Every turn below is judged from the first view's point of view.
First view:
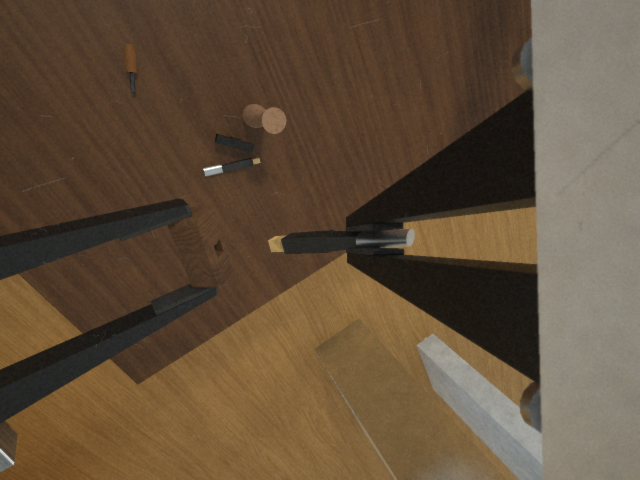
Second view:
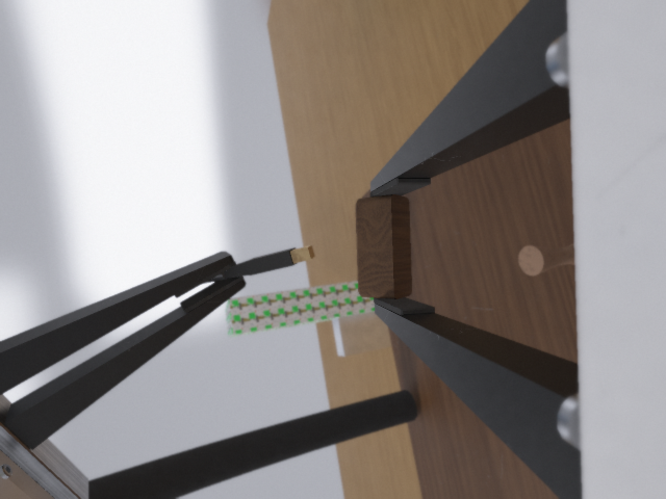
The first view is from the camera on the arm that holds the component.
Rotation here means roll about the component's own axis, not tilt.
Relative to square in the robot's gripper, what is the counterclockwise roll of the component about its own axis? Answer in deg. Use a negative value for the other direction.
+20
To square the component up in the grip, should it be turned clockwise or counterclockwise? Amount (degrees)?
Clockwise, 20°
